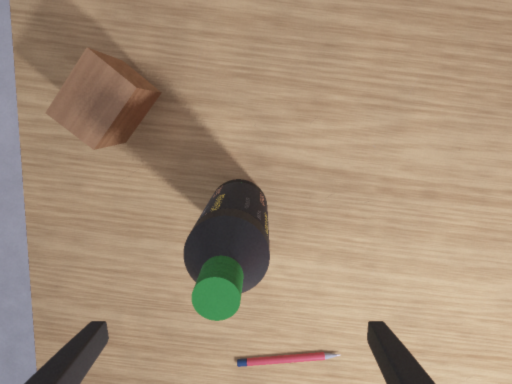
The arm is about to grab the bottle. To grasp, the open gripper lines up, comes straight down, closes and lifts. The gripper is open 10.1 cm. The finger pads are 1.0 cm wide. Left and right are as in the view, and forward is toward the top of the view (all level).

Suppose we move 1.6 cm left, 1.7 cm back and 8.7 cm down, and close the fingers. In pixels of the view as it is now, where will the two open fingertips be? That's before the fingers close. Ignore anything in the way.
(148, 264) and (298, 263)

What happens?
It's held firmly, and lifts cleanly.

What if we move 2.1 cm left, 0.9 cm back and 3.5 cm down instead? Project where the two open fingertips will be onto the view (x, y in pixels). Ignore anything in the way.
(102, 298) and (301, 298)

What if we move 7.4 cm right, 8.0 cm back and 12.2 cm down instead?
(278, 314) and (401, 314)

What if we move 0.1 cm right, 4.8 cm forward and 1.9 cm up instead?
(59, 234) and (406, 232)
